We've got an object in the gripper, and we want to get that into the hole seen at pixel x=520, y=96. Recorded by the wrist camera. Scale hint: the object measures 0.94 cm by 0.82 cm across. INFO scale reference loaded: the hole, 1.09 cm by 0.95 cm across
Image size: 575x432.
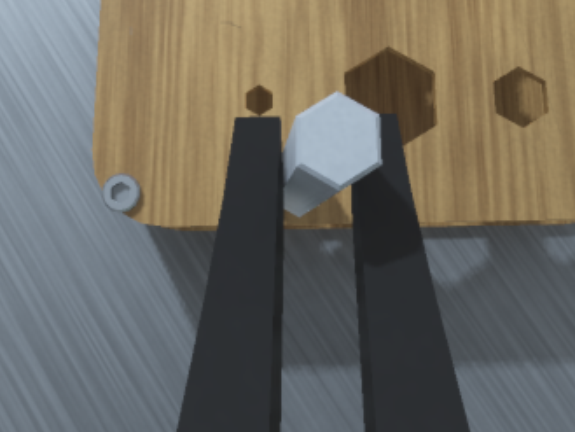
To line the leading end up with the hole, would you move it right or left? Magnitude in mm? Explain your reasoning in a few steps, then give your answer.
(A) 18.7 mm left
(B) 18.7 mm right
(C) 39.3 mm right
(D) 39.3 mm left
Leading end at (298, 188), hole at (520, 96)
Gap along the axis ≈ 1.5 mm
Pushed straight in, it lands at (298, 188)
Its miss has a component of 225.2 px left
Scale that way ≈ 5.73 px/mm
Offset = 225.2 / 5.73 = 39.3 mm
Answer: C

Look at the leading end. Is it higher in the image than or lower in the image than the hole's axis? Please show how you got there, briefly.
Leading end at (298, 188), hole at (520, 96)
Gap along the axis ≈ 1.5 mm
Pushed straight in, it lands at (298, 188)
Its miss has a component of 92.8 px down in the image
Scale that way ≈ 5.88 px/mm
Offset = 92.8 / 5.88 = 15.8 mm
Answer: lower

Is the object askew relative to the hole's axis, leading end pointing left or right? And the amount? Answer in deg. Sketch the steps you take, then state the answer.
Leading end at (298, 188)
50 mm back along its center line: (319, 163)
If it were straight, that would be at (303, 162)
The difference has a component of 16.2 px right
At about 8.25 px/mm, that's 16.2 / 8.25 = 2.0 mm
Its rear end leans asin(2.0 / 50) = 2° that way, so its leading end points left
Answer: left, 2°

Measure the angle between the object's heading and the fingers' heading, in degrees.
47°
